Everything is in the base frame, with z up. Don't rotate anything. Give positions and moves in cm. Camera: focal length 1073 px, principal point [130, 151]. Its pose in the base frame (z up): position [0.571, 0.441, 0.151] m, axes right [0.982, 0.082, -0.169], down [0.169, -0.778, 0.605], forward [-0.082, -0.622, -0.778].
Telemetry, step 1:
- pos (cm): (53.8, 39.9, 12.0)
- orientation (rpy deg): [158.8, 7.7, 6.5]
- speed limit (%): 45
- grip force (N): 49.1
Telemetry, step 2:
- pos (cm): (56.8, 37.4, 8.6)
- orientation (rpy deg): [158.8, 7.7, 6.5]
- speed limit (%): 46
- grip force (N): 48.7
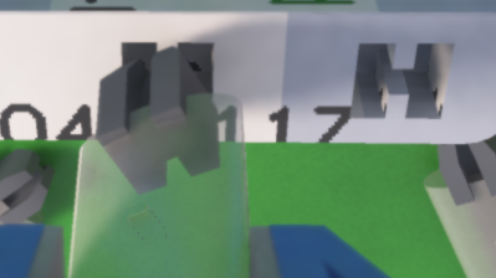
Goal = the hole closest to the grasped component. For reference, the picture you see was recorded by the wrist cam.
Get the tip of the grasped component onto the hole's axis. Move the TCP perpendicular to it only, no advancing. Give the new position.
(56.9, 37.3, 8.6)

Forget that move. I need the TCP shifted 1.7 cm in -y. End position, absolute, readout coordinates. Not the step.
(56.8, 35.7, 8.6)

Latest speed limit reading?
46%
